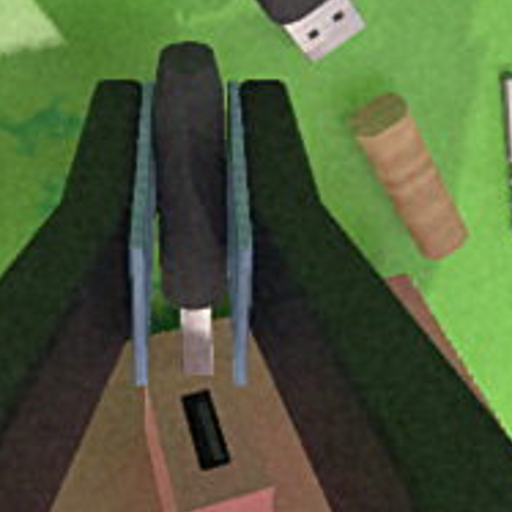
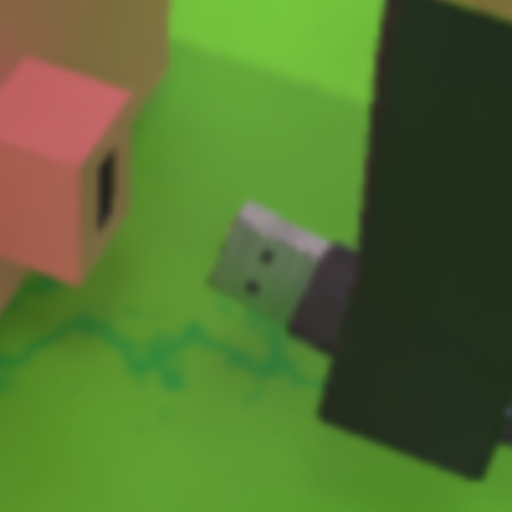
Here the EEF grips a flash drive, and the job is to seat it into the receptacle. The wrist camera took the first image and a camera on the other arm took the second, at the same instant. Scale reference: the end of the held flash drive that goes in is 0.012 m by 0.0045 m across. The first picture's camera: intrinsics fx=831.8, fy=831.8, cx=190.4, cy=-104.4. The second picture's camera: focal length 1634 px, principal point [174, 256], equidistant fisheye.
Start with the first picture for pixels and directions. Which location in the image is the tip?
[197, 345]

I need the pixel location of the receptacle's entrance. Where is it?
[205, 428]

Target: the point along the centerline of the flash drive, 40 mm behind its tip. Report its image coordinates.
[188, 110]

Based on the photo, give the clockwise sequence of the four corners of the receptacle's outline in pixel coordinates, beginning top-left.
[179, 396], [208, 388], [232, 463], [200, 472]

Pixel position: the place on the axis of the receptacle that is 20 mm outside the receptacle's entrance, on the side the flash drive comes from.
[206, 343]

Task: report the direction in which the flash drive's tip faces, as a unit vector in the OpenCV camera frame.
[0.03, 0.97, 0.24]

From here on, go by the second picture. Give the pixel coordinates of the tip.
[225, 242]

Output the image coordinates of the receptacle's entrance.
[105, 191]

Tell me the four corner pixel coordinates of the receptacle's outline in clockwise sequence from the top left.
[114, 144], [113, 211], [96, 237], [96, 170]

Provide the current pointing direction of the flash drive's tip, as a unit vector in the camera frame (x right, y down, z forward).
[-0.88, -0.46, 0.11]

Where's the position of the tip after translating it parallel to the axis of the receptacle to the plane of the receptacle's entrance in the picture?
[107, 200]

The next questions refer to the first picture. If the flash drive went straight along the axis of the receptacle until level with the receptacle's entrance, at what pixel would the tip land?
[196, 415]

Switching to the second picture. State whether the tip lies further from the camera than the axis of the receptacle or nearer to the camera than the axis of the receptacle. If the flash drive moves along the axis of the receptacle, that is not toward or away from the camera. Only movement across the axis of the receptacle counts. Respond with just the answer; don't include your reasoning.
further

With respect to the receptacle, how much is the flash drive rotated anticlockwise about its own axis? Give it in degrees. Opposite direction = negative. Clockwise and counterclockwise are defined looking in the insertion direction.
-15.8

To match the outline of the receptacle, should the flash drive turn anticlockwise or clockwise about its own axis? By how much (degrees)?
anticlockwise, 15.8°

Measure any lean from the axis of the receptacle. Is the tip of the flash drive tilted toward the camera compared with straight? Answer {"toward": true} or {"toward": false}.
{"toward": true}

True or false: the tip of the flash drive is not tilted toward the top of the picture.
False

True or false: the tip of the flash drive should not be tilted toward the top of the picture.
True

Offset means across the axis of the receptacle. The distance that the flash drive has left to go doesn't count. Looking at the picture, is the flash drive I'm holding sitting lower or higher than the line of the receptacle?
lower

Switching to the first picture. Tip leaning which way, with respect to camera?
Toward the camera.

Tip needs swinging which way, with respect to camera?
Away from the camera.
